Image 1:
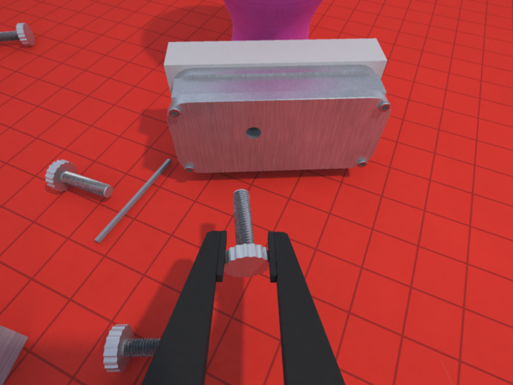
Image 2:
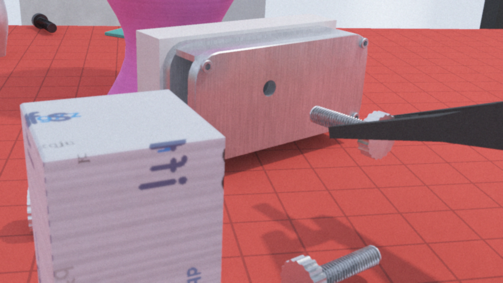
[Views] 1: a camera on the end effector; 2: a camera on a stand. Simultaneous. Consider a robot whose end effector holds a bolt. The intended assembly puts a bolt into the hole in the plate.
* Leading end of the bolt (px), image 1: [240, 194]
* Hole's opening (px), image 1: [253, 132]
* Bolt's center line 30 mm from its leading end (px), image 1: [245, 251]
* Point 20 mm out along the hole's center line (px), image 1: [255, 160]
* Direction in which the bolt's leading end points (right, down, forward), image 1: [-0.10, -0.78, 0.62]
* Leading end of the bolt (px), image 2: [315, 114]
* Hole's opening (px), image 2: [269, 88]
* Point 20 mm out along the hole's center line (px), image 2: [296, 98]
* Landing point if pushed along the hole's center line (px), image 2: [257, 90]
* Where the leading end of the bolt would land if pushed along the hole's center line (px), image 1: [239, 133]

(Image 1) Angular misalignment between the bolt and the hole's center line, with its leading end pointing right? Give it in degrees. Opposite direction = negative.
-3

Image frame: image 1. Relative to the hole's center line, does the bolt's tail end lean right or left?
Right

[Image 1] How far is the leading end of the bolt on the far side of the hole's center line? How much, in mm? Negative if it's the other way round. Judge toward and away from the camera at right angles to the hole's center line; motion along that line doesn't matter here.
0

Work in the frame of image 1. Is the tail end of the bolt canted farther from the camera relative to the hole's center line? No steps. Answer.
No

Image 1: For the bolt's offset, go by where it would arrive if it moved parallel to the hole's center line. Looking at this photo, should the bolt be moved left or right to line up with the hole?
It should be moved right.

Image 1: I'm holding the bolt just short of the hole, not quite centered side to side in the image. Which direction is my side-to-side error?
Leftward.

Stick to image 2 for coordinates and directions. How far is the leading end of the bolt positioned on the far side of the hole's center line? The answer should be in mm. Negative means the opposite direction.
-7

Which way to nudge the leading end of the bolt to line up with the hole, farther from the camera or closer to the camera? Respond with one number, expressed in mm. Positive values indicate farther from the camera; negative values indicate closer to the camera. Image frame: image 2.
7
